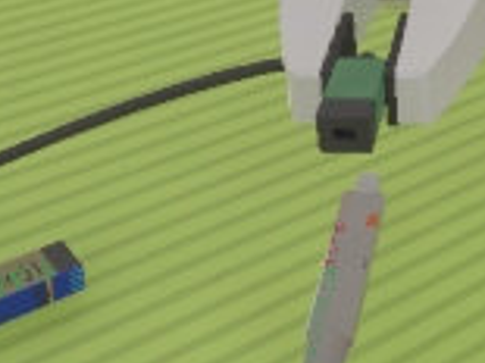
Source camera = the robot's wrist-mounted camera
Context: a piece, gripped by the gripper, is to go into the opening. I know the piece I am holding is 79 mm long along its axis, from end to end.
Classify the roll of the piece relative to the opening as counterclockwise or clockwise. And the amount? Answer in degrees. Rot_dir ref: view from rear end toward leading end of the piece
Hard to tell from this view: probably between 8° clockwise and 37° counterclockwise. I'd look again from closer, or from another side.

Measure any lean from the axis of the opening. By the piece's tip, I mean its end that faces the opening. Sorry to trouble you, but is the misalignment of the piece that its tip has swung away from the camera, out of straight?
No

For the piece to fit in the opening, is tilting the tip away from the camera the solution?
Yes

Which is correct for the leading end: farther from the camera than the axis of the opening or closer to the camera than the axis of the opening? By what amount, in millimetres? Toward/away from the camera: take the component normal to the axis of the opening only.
5.5 mm closer

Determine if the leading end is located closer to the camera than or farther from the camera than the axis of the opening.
Closer

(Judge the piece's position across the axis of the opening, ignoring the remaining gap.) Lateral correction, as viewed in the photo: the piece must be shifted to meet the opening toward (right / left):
Left

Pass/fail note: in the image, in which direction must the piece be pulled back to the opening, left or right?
Left
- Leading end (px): (370, 177)
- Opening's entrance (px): (343, 134)
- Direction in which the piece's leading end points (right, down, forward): [0.07, -0.64, 0.77]
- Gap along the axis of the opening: 18.9 mm
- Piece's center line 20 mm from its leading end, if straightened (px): (350, 250)
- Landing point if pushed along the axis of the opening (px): (385, 120)
